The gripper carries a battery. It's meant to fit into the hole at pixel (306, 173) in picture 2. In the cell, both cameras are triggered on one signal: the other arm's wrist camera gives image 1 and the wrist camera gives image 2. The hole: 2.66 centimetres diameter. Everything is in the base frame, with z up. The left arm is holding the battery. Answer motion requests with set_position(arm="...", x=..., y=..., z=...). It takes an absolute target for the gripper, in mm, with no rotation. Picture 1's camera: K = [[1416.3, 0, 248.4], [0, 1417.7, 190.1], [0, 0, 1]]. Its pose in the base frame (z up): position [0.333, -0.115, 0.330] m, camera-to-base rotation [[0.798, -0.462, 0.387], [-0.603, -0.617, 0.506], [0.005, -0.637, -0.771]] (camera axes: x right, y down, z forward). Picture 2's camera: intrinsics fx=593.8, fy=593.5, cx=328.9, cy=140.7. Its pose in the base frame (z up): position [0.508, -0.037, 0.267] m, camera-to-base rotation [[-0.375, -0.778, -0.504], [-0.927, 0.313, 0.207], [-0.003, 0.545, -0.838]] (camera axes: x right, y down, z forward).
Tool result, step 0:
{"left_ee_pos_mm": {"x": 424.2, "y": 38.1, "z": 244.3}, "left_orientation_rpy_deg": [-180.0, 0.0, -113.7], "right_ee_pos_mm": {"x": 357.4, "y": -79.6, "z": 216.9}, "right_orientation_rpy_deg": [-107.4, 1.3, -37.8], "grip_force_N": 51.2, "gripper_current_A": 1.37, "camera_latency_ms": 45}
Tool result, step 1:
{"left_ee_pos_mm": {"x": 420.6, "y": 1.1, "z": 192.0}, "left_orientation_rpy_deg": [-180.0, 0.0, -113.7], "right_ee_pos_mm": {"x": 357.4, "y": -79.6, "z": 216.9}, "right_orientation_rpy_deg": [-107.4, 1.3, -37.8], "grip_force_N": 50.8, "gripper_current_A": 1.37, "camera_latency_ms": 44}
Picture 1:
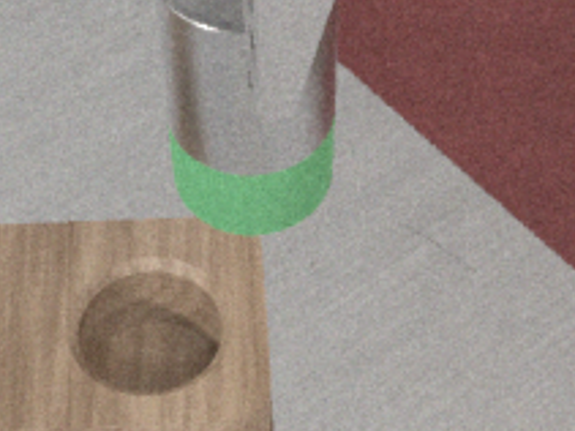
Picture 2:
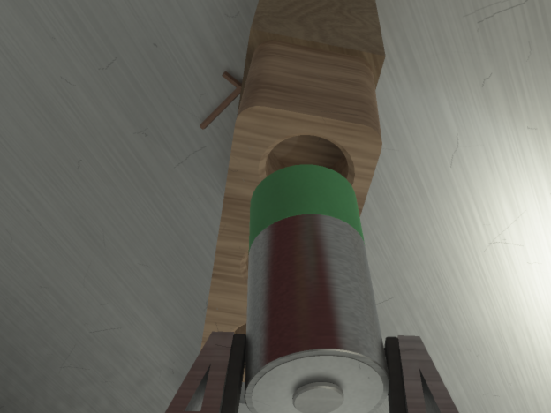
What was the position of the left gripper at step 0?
{"x": 424.2, "y": 38.1, "z": 244.3}
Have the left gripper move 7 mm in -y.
set_position(arm="left", x=420.6, y=-5.9, z=192.0)
